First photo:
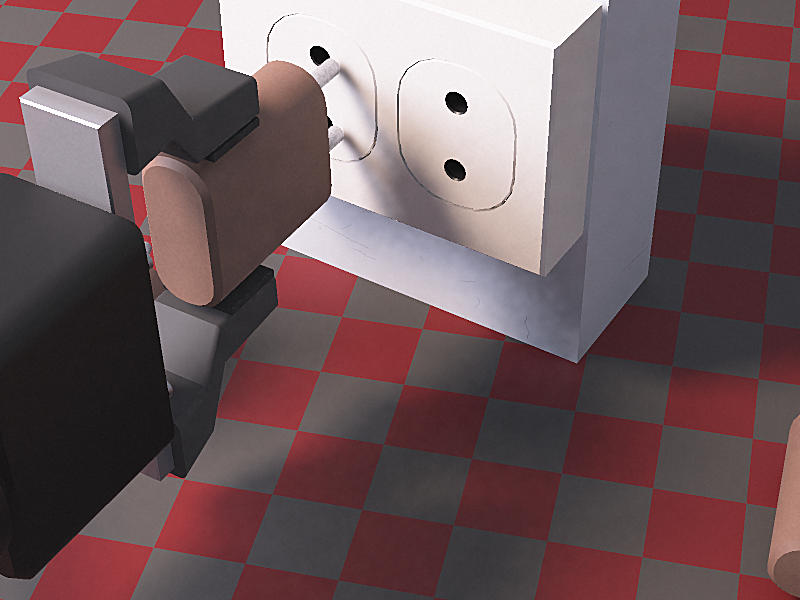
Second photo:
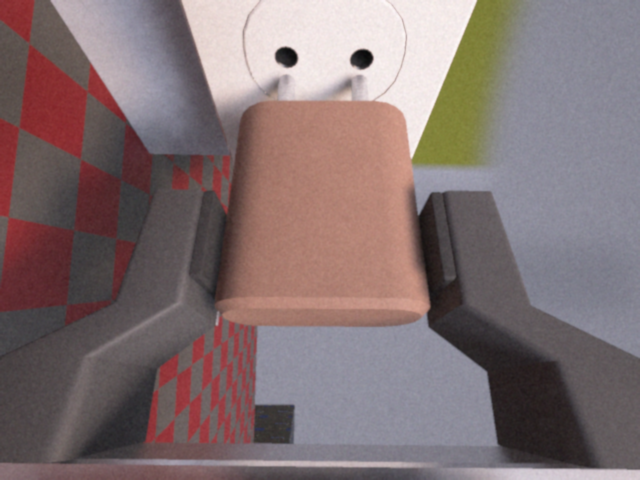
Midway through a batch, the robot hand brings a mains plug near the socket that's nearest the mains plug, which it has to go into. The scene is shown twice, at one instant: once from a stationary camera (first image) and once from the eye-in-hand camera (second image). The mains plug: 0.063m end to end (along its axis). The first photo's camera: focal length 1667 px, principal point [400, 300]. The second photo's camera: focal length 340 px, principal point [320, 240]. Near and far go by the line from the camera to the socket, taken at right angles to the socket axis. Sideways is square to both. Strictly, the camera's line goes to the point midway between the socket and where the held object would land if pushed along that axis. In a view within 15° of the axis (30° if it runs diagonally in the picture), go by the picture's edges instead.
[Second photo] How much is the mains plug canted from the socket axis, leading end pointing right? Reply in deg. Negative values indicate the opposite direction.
0

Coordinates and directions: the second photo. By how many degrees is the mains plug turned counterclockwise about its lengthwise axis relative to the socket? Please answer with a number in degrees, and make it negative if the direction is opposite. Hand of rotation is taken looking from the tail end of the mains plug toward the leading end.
2

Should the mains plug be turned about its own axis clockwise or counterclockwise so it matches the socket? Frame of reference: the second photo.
clockwise

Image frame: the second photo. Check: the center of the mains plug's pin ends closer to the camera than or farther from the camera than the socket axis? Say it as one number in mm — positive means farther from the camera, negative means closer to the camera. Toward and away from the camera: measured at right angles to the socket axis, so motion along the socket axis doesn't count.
5.1

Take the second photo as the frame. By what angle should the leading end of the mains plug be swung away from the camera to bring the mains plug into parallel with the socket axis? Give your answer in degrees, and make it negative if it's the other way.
1

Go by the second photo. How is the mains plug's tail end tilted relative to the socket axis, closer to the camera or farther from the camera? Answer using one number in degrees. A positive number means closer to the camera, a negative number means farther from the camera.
-1
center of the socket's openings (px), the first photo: [321, 90]
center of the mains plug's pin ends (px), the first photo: [335, 99]
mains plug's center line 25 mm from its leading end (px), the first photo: [277, 151]
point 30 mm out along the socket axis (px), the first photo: [248, 151]
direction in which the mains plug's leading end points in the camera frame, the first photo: [0.52, -0.56, 0.65]
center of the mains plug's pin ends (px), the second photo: [323, 80]
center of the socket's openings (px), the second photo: [324, 58]
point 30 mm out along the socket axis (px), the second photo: [323, 152]
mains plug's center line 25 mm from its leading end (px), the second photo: [322, 156]
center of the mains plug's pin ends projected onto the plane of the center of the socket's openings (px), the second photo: [323, 76]
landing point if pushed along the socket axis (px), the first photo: [339, 96]

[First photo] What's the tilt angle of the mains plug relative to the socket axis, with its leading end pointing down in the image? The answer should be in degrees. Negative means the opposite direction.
-1
